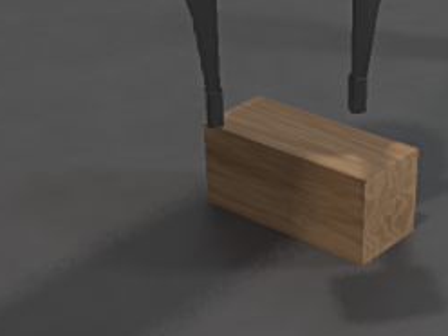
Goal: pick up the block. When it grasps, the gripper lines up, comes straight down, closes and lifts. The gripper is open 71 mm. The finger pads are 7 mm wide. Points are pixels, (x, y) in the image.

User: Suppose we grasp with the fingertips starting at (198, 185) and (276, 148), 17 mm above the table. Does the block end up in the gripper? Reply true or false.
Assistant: true
